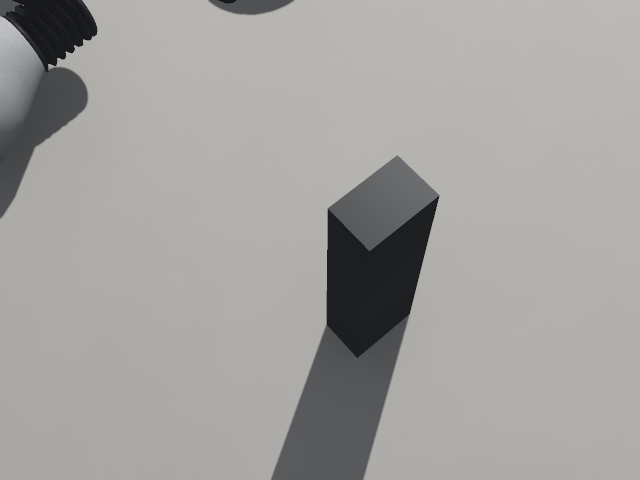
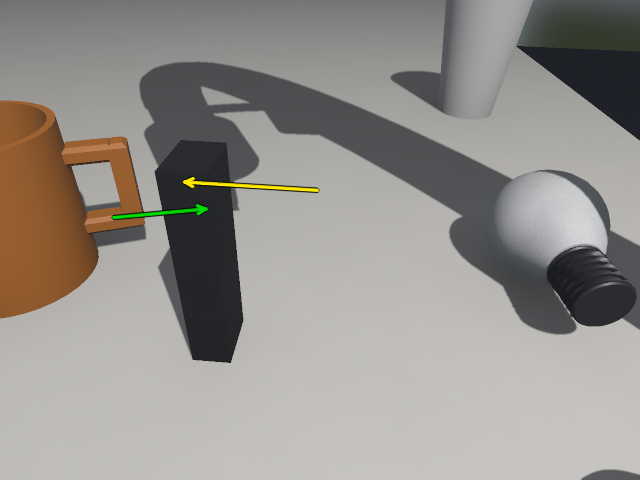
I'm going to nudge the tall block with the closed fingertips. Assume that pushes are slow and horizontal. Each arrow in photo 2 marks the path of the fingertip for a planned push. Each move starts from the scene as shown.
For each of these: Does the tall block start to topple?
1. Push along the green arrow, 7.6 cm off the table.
Yes
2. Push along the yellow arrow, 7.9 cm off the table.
Yes
